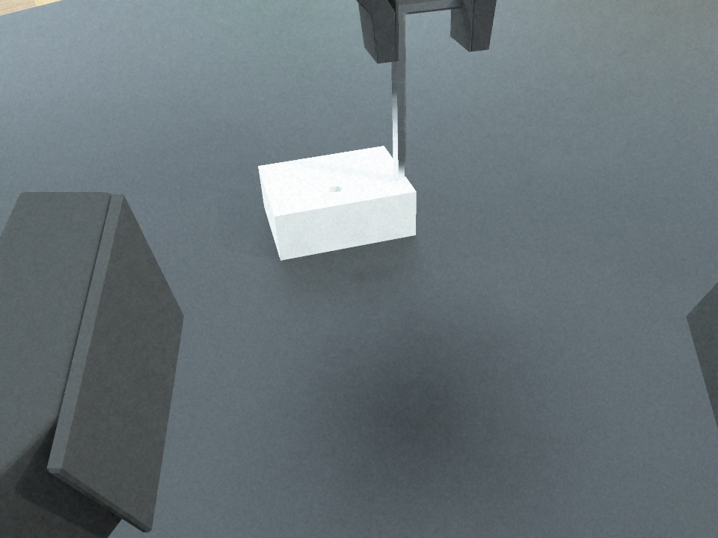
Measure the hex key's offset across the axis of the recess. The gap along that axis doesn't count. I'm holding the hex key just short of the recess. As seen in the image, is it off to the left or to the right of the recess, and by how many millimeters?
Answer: To the right, 31 mm
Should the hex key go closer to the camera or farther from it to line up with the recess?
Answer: Closer
